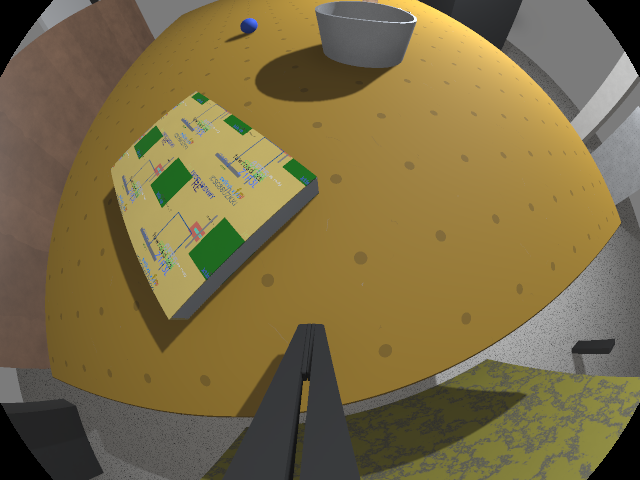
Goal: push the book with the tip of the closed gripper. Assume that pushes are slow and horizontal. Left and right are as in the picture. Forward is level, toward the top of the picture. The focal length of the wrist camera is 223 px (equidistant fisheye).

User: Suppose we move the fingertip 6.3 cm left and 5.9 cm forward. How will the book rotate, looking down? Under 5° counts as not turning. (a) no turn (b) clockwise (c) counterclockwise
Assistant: a

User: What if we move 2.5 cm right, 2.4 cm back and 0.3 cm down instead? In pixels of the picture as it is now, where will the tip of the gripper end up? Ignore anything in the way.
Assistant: (359, 370)

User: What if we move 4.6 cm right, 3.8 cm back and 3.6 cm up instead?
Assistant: (421, 417)

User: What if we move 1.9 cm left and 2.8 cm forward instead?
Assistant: (277, 275)

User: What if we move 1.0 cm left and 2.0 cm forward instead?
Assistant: (293, 290)
